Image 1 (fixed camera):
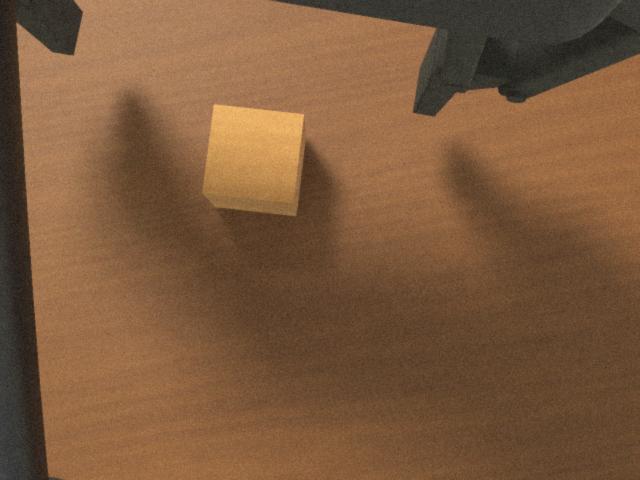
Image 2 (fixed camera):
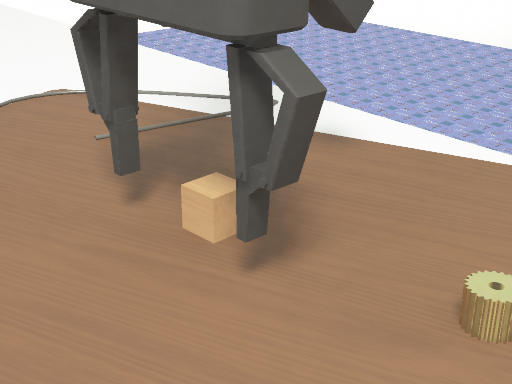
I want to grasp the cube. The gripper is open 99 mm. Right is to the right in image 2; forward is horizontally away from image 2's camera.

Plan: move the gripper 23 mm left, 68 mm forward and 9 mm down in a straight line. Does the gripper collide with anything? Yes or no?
Yes
